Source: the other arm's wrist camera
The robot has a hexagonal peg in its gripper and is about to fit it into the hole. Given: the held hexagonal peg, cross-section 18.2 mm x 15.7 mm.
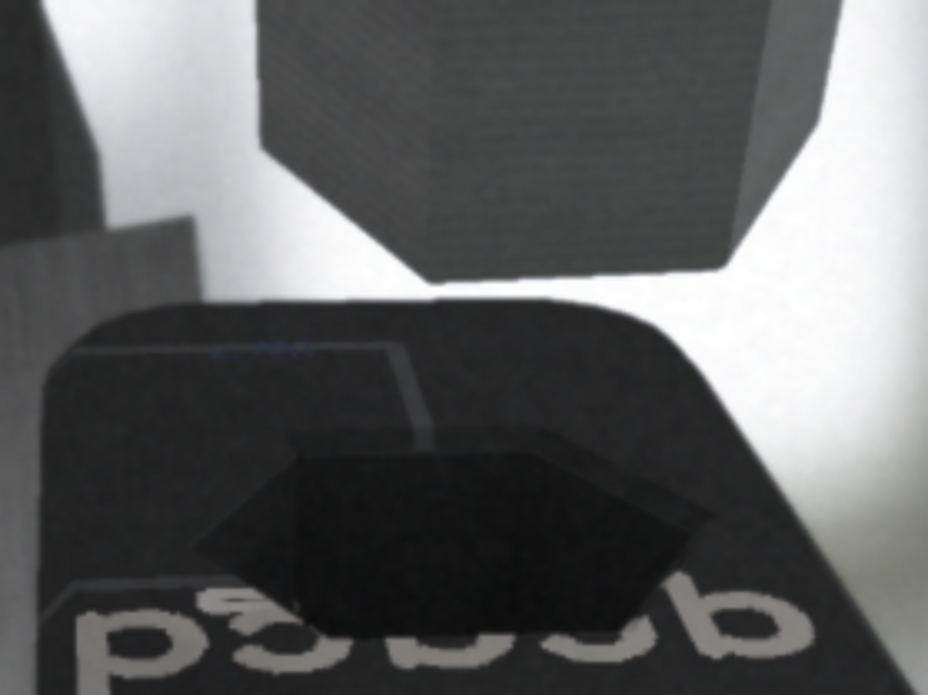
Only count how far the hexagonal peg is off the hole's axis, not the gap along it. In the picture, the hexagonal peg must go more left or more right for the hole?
More left
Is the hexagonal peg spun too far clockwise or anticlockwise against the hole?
clockwise
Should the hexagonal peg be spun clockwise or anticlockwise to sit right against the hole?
anticlockwise
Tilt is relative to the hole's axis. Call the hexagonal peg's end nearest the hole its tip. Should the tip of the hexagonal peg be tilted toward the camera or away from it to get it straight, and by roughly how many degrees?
Toward the camera, 15°
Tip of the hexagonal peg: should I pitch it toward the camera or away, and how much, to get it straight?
Toward, 15°
